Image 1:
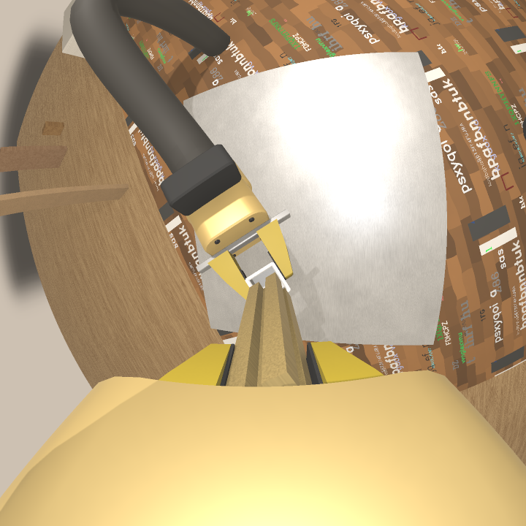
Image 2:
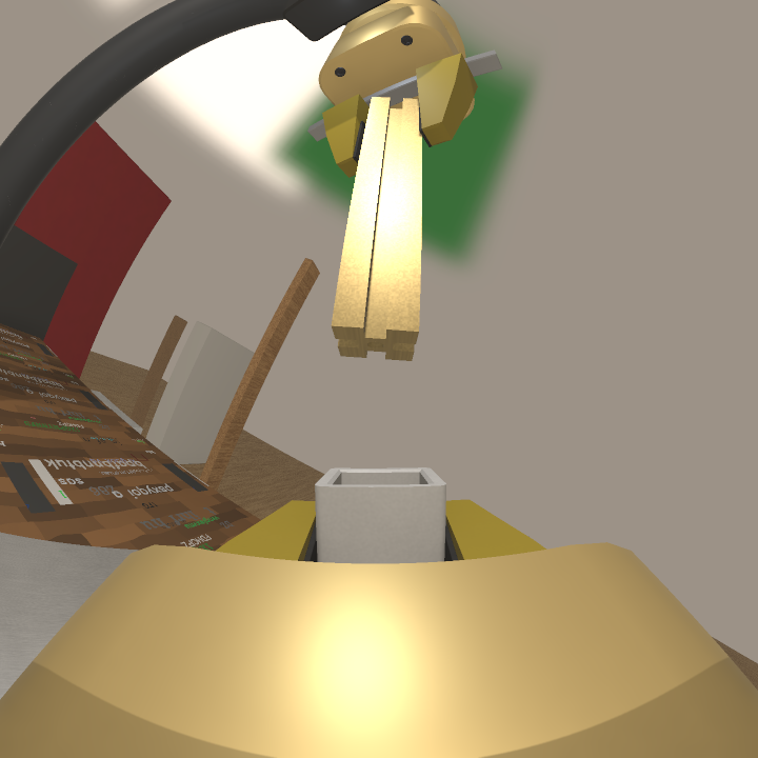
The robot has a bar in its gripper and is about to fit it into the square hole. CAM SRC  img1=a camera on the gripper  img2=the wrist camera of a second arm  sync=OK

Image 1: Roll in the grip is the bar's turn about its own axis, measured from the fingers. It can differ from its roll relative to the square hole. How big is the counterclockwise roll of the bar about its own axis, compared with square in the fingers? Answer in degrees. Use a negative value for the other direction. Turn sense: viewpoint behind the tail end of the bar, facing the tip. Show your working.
Across its tip, its midline runs from (257, 299) to (283, 284)
Square in the fingers, that would run from (255, 292) to (285, 291)
So it's rolled about 30° counterclockwise
Final answer: +30
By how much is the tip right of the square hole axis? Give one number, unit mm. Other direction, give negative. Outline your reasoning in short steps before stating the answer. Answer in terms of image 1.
Tip at (270, 292), square hole at (267, 284)
Gap along the axis ≈ 32.3 mm
Pushed straight in, it lands at (270, 287)
Its miss has a component of 3.0 px right
Scale that way ≈ 1.25 px/mm
Offset = 3.0 / 1.25 = 2.4 mm
Final answer: +2.4
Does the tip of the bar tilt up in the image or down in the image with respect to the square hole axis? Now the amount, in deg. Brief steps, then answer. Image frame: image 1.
Tip at (270, 292)
50 mm back along its center line: (270, 324)
If it were straight, that would be at (268, 305)
The difference has a component of 19.8 px down in the image
At about 2.07 px/mm, that's 19.8 / 2.07 = 9.6 mm
Its tail end leans asin(9.6 / 50) = 11° that way, so its tip points up in the image
Final answer: up, 11°
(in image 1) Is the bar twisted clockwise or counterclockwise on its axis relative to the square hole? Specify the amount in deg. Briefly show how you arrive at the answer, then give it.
Across its tip, its midline runs from (257, 299) to (283, 284)
Matched to the square hole, that would run from (257, 299) to (282, 284)
So it's rolled about 1° clockwise
Final answer: clockwise, 1°
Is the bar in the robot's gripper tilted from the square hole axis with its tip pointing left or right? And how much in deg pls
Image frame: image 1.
left, 1°
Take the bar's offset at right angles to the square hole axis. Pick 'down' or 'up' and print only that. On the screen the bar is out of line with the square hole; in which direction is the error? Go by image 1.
down
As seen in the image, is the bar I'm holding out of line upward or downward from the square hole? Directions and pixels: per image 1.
downward
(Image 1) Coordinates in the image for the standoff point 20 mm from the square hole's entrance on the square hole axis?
(267, 287)
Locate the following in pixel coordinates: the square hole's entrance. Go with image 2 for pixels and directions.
(380, 476)
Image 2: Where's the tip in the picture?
(375, 345)
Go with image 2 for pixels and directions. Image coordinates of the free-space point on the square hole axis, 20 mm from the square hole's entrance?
(380, 393)
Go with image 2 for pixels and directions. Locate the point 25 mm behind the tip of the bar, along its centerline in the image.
(382, 263)
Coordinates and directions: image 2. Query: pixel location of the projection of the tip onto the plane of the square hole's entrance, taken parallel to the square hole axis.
(376, 474)
